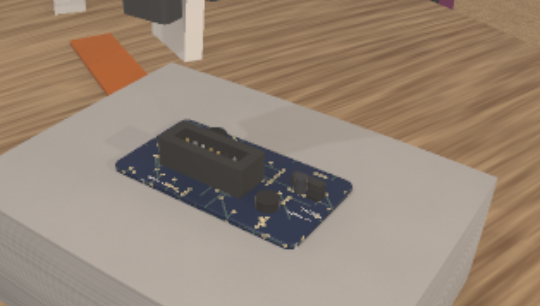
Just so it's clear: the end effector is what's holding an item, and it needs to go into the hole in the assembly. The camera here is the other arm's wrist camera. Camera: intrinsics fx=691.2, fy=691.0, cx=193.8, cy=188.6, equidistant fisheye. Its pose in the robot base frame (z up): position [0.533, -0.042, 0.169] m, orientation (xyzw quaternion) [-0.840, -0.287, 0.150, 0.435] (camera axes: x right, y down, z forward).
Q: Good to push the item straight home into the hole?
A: Not yet. Tilt the item's top 2° to the left, pivoting on its lower end. Twist it 27° anticlockwise, as seen from its top. Move the item 0.0104 m to the right and 0.0077 m toward the viewer. Then slide it straight in.
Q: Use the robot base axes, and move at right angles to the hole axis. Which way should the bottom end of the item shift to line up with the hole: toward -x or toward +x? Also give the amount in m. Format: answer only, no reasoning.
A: +x, 0.0129 m
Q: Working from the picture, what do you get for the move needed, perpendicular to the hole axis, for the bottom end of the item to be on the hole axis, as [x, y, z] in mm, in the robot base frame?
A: [12.9, 0.3, 0.0]
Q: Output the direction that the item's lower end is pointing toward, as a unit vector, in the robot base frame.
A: [-0.02, -0.03, -1.00]
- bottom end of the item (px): (175, 46)
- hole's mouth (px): (210, 144)
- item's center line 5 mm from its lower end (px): (176, 30)
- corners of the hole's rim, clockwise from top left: (173, 135), (185, 127), (249, 153), (237, 161)
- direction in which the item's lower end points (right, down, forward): [-0.03, 0.82, 0.57]
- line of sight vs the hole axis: 59°
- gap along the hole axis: 0.0293 m
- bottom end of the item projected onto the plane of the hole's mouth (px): (177, 131)
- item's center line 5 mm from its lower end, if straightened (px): (175, 30)
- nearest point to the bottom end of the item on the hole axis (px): (211, 56)
